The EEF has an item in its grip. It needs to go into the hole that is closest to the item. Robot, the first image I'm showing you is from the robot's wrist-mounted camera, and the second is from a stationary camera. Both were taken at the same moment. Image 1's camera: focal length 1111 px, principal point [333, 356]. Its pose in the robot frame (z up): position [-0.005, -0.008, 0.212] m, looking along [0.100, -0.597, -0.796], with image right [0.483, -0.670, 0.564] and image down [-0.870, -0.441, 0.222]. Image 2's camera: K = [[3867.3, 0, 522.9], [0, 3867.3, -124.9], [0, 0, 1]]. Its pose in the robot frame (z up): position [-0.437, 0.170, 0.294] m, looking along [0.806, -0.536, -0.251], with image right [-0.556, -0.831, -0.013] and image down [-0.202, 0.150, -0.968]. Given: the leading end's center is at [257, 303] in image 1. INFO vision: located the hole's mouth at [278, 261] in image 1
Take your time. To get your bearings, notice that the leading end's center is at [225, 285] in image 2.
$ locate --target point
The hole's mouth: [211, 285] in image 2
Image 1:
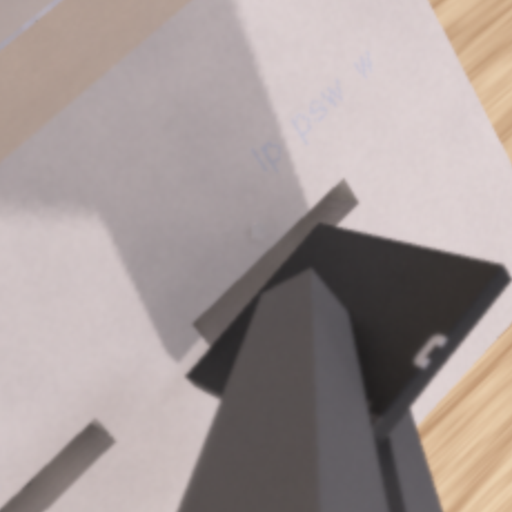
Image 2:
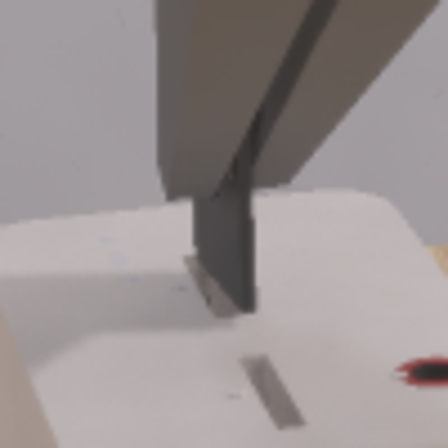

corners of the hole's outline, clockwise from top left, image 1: [191, 324], [343, 177], [359, 202], [211, 348]
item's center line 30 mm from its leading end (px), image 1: [420, 361]
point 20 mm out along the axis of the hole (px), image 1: [380, 291]
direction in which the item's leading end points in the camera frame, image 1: [-0.56, -0.22, 0.80]
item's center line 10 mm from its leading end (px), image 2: [222, 217]
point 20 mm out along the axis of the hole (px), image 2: [206, 150]
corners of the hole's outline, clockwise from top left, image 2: [180, 256], [207, 253], [244, 315], [215, 319]
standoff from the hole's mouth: 2.1 mm
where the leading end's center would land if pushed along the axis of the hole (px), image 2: [225, 299]
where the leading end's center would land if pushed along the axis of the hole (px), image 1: [248, 299]
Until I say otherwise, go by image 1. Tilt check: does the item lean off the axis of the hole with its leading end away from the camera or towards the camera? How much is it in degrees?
0.0°
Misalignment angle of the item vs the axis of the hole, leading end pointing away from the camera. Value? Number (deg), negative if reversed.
0.0
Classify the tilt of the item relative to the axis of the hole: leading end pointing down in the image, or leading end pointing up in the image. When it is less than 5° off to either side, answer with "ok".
ok
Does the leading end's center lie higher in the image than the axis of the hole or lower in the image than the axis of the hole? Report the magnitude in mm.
lower, 5.4 mm
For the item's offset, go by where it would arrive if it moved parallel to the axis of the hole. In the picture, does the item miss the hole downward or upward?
It misses downward in the picture.
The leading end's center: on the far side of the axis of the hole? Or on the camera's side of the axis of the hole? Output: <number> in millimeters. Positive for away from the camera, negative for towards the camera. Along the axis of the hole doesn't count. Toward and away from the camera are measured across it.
-2.4
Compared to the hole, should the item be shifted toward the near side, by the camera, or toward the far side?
Toward the far side, 2.4 mm.
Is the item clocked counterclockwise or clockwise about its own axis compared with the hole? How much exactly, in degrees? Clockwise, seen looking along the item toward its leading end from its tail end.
counterclockwise, 5.1°
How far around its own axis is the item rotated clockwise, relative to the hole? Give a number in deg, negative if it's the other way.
-5.1
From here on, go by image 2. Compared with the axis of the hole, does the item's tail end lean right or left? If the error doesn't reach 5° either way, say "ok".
ok
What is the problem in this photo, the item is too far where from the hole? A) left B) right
B
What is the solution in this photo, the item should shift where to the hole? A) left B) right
A
